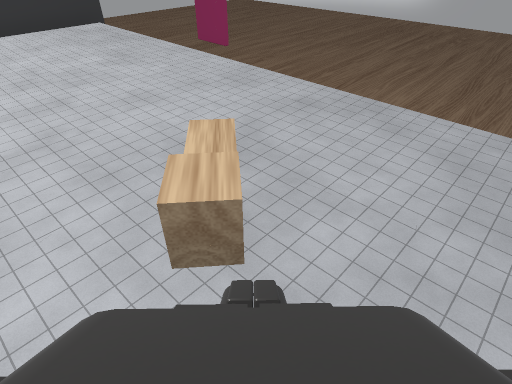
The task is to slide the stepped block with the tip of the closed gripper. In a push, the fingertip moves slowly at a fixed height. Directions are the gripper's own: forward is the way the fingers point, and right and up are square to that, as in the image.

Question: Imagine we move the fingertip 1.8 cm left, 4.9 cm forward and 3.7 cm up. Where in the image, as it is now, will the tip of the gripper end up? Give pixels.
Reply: (221, 209)

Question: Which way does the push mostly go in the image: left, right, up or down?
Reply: up

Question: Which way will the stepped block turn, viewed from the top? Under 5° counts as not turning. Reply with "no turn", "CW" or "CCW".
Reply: no turn

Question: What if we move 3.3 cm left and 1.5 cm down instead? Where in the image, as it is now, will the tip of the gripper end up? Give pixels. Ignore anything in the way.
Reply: (174, 341)
